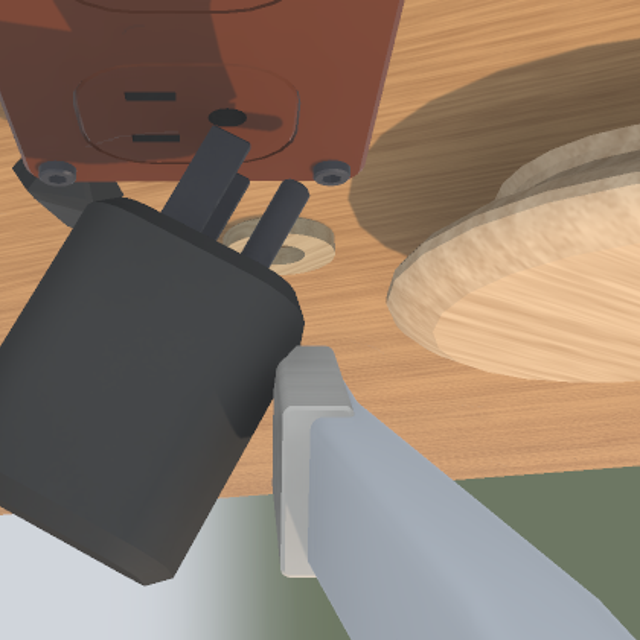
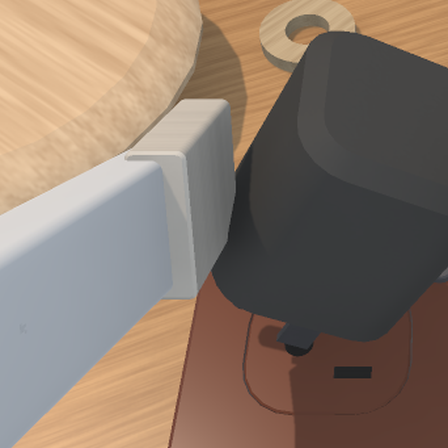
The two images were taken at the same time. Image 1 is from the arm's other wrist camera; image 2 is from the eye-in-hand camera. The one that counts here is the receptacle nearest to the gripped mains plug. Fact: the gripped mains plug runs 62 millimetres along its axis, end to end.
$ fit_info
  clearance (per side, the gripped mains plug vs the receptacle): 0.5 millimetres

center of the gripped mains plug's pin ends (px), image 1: (262, 169)
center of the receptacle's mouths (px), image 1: (187, 117)
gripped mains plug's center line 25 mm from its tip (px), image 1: (181, 308)
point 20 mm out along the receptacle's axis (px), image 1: (186, 243)
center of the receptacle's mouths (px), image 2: (328, 343)
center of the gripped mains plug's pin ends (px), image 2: (270, 308)
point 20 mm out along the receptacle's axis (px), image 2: (318, 287)
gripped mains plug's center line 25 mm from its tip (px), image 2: (320, 239)
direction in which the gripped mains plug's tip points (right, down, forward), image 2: [-0.48, 0.59, 0.65]
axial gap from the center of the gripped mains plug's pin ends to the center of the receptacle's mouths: 6.2 mm
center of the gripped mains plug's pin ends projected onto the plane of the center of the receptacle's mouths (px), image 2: (274, 324)
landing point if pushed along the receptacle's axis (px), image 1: (262, 131)
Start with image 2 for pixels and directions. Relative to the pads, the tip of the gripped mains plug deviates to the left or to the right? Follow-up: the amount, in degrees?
29° left
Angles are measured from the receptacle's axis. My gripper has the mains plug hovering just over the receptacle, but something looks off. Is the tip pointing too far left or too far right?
Too far left.
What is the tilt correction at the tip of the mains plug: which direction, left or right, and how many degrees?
Right, 28°
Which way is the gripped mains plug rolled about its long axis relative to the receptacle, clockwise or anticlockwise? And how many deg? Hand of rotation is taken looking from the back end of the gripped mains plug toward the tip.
0°
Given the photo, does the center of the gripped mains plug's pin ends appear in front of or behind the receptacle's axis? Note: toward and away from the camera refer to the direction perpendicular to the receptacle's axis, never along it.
behind
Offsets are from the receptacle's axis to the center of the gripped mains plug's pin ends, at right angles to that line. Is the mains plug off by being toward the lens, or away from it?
Away from the lens, 7.3 mm.
